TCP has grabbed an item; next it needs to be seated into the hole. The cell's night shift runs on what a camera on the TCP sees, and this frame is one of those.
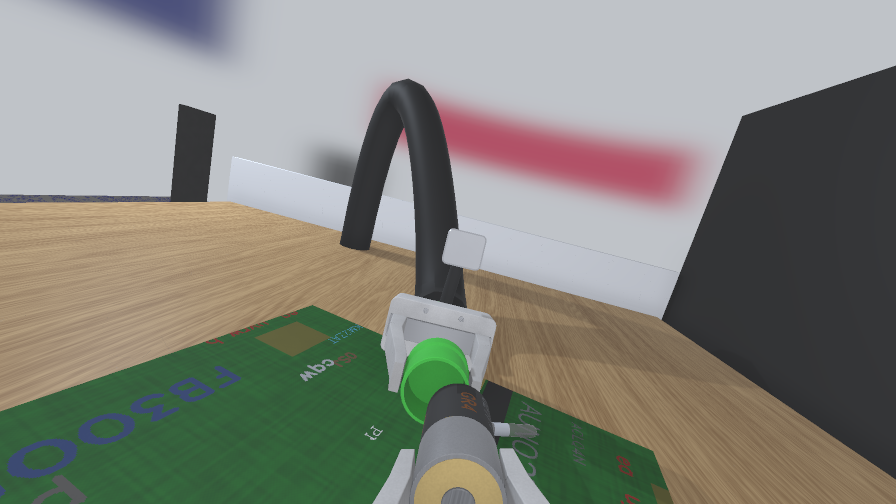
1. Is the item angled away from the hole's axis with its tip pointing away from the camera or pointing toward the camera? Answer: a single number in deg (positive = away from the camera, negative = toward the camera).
0

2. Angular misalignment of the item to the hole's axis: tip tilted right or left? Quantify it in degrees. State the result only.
2 deg right

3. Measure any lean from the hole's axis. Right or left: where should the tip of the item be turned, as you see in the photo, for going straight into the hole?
left

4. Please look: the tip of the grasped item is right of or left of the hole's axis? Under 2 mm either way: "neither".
right

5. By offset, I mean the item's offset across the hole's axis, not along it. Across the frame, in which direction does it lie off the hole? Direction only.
right

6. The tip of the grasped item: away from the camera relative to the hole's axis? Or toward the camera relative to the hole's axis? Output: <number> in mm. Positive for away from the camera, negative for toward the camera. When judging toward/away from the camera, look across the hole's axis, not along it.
10.6

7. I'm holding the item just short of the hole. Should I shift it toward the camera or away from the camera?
I should shift it toward the camera.

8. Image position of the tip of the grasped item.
(457, 414)

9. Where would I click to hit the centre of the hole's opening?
(435, 392)

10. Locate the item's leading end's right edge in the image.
(489, 414)

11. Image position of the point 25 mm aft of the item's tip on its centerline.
(457, 442)

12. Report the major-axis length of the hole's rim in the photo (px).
63

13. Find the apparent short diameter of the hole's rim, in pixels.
62

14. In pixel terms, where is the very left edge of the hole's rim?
(403, 392)

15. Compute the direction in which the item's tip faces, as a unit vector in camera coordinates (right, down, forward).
[0.03, 0.02, 1.00]

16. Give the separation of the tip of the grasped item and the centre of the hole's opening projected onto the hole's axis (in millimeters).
3.5

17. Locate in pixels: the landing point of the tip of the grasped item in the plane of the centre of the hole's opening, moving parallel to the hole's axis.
(457, 411)

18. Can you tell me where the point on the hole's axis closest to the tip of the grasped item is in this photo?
(434, 394)

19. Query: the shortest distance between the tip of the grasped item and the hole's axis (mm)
15.8
